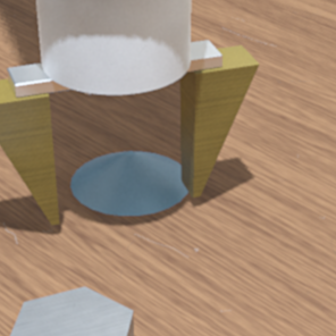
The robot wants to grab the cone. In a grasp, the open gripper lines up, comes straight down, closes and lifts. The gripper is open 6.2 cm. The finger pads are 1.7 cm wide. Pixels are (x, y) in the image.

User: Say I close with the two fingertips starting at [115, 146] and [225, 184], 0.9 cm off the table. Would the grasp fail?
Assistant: Yes.
